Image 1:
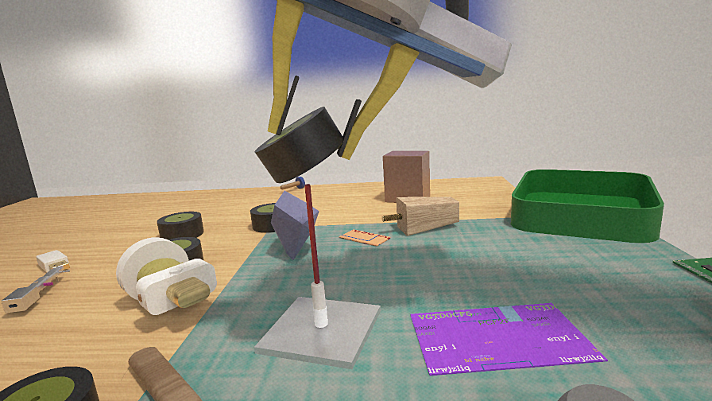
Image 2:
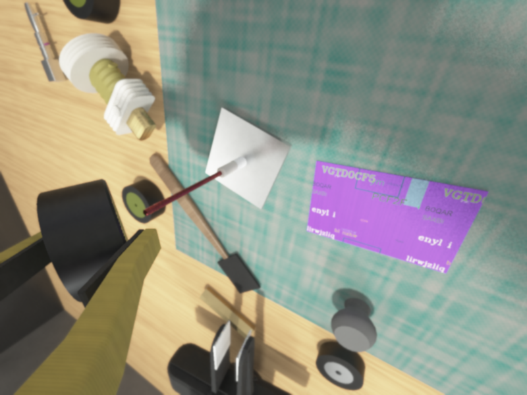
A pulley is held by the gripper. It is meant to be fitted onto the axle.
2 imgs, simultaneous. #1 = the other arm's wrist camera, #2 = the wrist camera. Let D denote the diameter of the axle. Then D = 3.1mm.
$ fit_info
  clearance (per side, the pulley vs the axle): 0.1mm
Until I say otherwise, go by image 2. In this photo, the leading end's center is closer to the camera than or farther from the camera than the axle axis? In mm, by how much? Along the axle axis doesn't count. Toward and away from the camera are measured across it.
2 mm closer

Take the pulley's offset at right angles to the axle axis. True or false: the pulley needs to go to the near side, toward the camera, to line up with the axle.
False

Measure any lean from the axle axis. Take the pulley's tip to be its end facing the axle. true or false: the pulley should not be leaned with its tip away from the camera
false

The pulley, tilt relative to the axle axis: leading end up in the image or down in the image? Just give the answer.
down
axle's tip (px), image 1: (307, 184)
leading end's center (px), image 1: (310, 160)
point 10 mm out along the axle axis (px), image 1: (305, 165)
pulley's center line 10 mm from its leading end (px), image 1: (299, 144)
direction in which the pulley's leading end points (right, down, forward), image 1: [0.52, 0.80, 0.30]
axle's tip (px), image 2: (144, 213)
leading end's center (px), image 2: (123, 228)
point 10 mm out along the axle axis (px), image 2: (124, 224)
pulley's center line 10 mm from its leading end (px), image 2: (94, 237)
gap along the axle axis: 12 mm
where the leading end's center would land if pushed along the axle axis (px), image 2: (148, 214)
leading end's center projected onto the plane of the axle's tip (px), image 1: (312, 183)

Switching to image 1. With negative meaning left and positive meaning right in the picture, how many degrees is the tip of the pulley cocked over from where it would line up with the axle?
27.4°

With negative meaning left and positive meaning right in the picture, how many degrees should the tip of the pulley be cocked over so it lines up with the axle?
-27.4°

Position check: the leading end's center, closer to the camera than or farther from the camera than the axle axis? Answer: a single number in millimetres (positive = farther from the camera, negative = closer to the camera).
0
